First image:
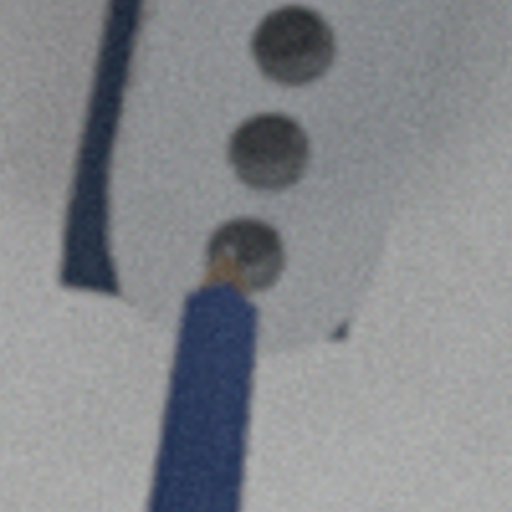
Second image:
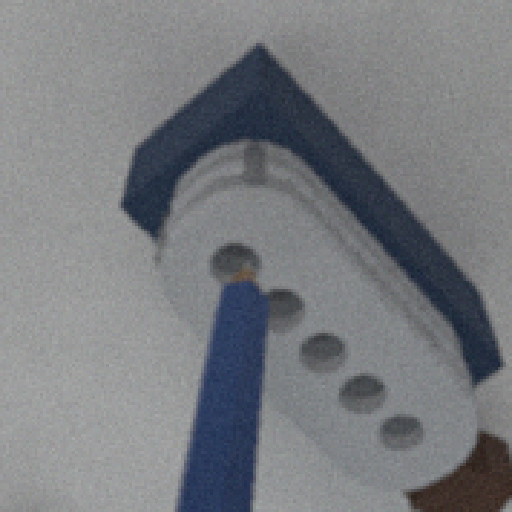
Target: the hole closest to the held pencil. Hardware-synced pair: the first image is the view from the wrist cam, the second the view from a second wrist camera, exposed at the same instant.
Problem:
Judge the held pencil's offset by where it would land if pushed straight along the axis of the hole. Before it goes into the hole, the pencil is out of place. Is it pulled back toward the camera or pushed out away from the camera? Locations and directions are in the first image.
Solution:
Pulled back

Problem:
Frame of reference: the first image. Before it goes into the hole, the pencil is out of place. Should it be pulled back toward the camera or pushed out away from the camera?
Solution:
Pushed out

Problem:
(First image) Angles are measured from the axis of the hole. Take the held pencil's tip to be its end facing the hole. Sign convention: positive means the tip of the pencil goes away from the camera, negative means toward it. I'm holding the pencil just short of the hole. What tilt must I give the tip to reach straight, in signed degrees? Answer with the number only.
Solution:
5.4

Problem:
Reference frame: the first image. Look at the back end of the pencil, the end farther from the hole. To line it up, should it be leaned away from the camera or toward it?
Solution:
Toward it

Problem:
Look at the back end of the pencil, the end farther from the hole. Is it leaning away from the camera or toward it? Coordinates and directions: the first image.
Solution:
Away

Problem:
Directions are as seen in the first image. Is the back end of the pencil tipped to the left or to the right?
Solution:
left

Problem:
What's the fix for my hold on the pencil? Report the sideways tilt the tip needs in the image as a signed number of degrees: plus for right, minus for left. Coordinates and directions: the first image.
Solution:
-7.7°

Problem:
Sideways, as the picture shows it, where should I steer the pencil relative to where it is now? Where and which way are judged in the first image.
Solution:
Further right

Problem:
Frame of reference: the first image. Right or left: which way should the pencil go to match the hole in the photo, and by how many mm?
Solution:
Right, 2.1 mm

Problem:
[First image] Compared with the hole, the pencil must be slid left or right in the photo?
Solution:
Right
